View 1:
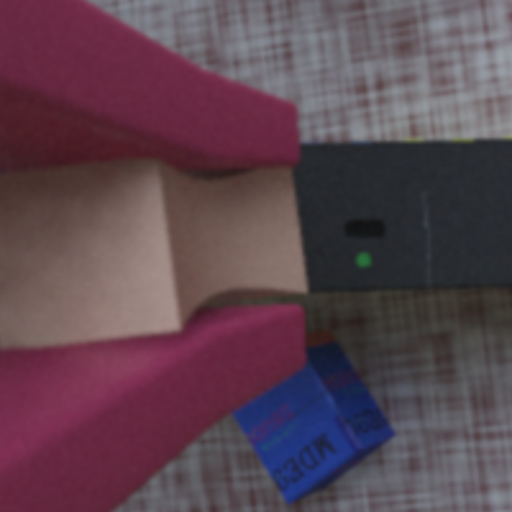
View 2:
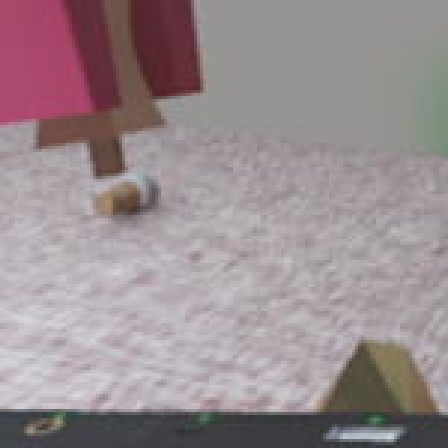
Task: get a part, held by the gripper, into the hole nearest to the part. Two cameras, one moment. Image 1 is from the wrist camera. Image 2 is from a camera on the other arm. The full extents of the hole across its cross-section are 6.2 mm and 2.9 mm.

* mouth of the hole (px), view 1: [363, 230]
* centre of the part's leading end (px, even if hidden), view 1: [252, 229]
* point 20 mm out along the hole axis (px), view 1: [308, 237]
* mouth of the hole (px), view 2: [190, 429]
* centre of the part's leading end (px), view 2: [110, 176]
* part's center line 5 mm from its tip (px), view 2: [104, 145]
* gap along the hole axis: 44 mm
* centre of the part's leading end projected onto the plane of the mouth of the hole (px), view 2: [165, 434]
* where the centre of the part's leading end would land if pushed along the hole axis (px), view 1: [387, 215]
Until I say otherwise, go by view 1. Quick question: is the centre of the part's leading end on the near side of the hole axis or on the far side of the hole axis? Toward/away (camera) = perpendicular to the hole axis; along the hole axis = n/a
near side
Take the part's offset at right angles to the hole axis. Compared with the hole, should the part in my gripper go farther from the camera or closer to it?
It should go farther from the camera.
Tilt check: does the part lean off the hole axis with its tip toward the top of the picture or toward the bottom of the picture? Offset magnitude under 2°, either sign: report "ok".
ok
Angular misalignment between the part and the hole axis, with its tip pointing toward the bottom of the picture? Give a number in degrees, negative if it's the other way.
-1
